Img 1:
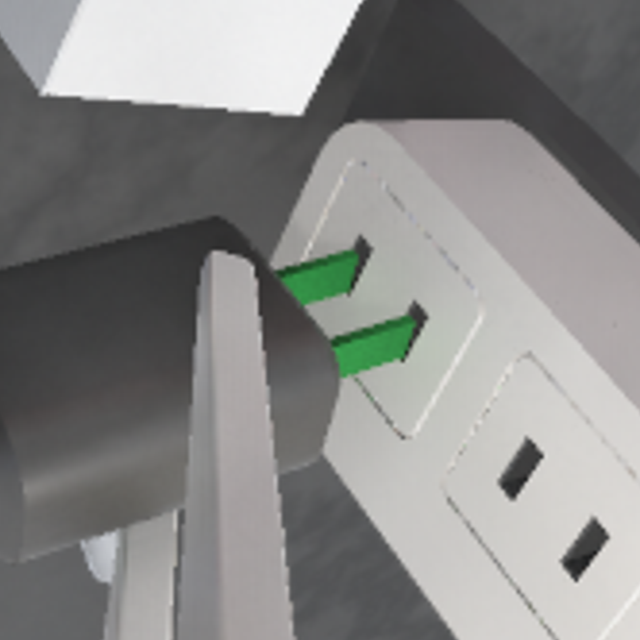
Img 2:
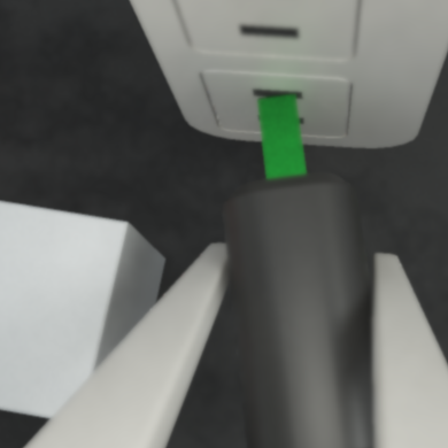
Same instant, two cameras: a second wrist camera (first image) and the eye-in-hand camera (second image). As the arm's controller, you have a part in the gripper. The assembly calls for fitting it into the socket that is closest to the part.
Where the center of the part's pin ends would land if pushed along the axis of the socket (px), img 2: (279, 105)
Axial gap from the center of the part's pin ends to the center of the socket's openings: 0.7 mm
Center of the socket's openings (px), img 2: (279, 107)
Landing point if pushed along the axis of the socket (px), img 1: (384, 301)
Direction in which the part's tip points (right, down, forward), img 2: [-0.13, -0.95, 0.27]
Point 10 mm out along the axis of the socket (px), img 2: (274, 163)
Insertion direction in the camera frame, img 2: [0.07, -0.96, 0.26]

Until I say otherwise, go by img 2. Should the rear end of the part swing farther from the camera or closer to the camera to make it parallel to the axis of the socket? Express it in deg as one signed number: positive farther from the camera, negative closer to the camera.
1
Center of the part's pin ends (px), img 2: (279, 109)
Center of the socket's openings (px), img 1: (381, 297)
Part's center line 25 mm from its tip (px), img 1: (207, 353)
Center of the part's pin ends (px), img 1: (379, 302)
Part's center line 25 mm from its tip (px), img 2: (297, 253)

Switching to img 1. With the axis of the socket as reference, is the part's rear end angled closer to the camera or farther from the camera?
Farther

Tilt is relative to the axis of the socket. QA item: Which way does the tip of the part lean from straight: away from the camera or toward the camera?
The tip leans 8° toward the camera.
